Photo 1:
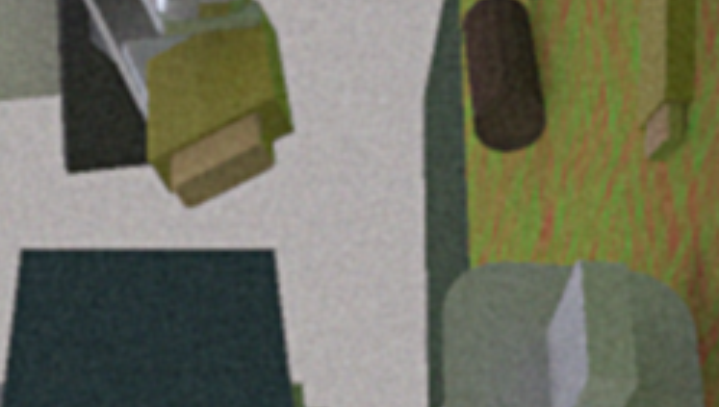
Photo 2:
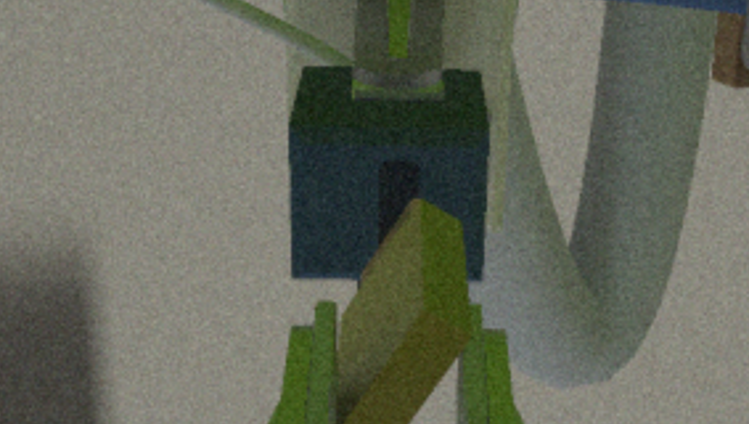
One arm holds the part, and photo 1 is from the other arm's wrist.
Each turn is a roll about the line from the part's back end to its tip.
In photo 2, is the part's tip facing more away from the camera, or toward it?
Away
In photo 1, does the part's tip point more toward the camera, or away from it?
Toward
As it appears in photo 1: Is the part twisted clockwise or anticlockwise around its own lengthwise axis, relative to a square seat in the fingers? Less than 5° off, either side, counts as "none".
Anticlockwise
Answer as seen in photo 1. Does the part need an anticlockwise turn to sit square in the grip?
No
